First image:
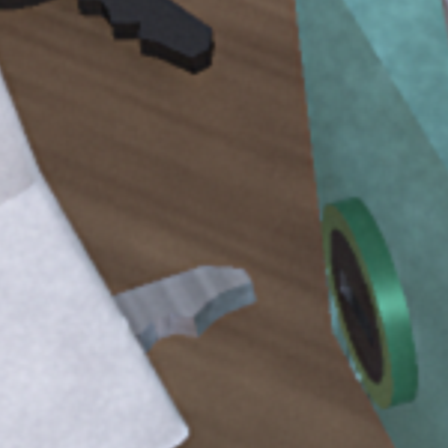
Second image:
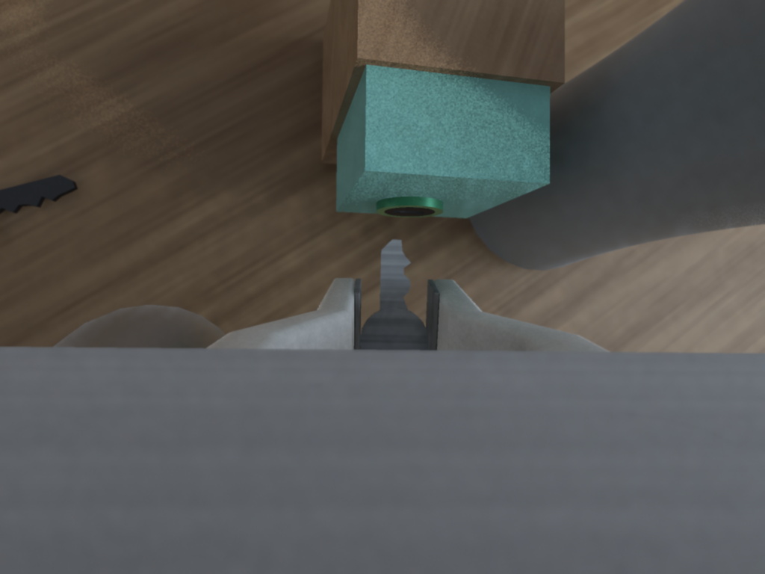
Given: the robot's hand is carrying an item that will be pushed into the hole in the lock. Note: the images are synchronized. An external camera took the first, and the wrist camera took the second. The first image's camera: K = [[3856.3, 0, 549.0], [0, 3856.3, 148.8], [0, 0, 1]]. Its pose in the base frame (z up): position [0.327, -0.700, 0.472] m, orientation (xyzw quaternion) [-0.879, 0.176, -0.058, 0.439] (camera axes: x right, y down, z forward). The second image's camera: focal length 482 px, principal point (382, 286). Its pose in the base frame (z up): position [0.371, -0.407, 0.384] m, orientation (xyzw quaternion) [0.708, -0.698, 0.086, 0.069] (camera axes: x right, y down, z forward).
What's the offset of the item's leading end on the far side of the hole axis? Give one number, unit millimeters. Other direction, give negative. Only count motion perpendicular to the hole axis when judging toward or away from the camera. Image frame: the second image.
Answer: -3.2
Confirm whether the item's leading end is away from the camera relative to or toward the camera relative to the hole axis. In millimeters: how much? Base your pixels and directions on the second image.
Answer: toward, 3.2 mm
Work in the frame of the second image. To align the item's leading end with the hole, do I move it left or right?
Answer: right
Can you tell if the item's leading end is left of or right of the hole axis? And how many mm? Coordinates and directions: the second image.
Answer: left, 3.6 mm
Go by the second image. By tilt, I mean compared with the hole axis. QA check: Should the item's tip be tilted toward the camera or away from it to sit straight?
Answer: The tip should be tilted 4° away from the camera.
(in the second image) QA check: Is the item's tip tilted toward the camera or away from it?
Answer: The tip is tilted 4° toward the camera.
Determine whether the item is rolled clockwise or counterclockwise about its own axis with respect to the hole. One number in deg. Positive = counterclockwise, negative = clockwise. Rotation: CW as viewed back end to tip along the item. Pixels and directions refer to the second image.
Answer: +11
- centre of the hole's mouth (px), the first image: (356, 306)
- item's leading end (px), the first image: (249, 285)
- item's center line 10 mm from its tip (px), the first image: (143, 321)
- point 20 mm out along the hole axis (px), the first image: (141, 367)
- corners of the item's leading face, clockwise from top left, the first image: (243, 268), (251, 280), (256, 301), (248, 288)
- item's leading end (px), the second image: (396, 239)
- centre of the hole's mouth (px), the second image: (409, 212)
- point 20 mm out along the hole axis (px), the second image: (408, 282)
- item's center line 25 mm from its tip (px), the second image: (394, 329)
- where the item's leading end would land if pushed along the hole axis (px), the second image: (396, 209)
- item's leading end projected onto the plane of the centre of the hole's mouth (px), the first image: (338, 260)
